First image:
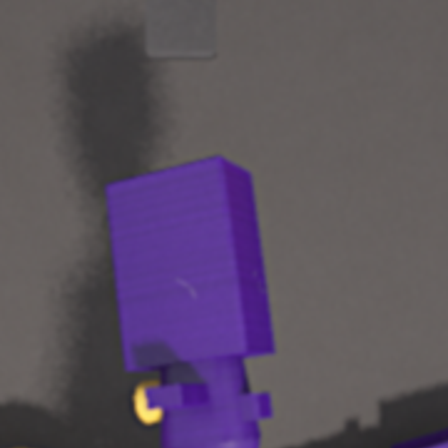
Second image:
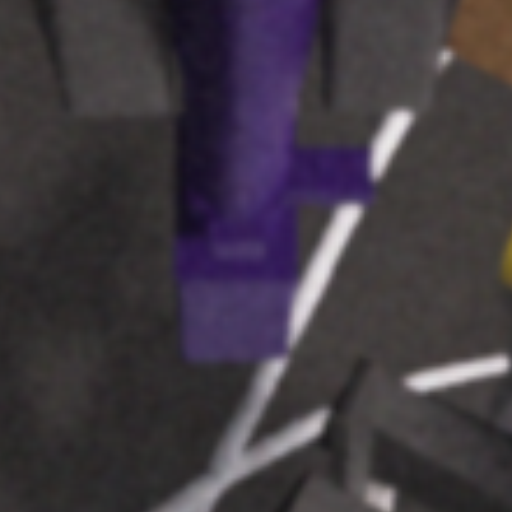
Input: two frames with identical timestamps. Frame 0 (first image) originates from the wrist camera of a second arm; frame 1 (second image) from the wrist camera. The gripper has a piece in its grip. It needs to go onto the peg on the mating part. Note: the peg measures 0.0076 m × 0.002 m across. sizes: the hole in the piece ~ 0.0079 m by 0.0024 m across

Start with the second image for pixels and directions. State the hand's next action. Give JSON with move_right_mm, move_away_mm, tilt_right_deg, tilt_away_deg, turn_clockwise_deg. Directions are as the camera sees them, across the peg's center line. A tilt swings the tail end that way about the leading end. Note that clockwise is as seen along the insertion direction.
{"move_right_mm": 11.6, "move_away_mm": -5.9, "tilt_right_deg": -3, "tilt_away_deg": 9, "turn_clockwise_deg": 24}
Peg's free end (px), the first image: (181, 58)
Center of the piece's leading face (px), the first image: (178, 177)
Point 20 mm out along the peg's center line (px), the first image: (180, 241)
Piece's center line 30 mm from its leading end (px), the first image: (208, 427)
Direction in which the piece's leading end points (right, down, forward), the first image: [-0.11, -0.99, 0.12]
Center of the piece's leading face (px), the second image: (233, 284)
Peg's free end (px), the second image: (355, 388)
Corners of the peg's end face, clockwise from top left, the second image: (363, 359), (372, 363), (347, 418), (337, 414)
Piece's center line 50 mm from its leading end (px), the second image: (241, 38)
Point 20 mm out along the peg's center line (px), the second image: (361, 292)
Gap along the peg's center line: 11 mm
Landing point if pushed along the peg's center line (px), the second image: (237, 337)
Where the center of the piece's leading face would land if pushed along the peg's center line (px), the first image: (179, 88)
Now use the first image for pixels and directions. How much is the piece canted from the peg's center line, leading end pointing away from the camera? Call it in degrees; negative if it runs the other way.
7
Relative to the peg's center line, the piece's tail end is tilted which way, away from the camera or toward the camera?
Toward
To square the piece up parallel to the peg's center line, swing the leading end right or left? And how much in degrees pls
Right, 7°
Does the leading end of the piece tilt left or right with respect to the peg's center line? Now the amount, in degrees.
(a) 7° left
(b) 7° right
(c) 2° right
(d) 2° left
a
